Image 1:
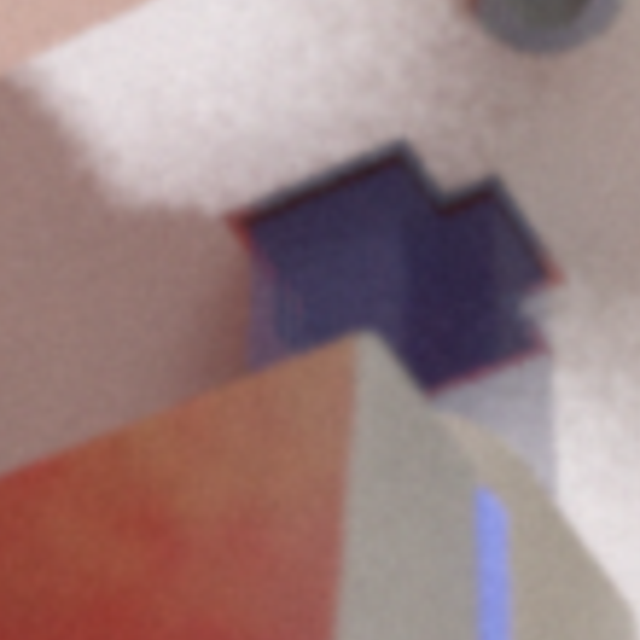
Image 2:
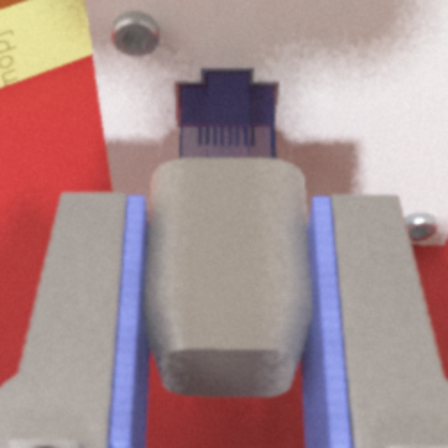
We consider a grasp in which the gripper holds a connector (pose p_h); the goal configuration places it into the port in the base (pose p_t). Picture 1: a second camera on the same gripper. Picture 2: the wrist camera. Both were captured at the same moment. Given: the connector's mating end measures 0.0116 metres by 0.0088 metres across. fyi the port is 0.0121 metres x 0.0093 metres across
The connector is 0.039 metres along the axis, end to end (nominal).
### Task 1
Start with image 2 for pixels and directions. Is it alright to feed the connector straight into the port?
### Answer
Yes. It's lined up and straight, so push it straight in.
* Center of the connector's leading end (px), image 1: [396, 287]
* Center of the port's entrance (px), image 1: [390, 284]
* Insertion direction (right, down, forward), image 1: [0.02, -0.86, 0.51]
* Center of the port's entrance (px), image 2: [226, 104]
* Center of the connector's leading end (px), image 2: [226, 104]
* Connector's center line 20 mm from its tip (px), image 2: [226, 228]
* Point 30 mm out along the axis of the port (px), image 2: [226, 301]
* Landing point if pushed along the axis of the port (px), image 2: [226, 103]
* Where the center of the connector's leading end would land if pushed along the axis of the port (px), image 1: [396, 284]
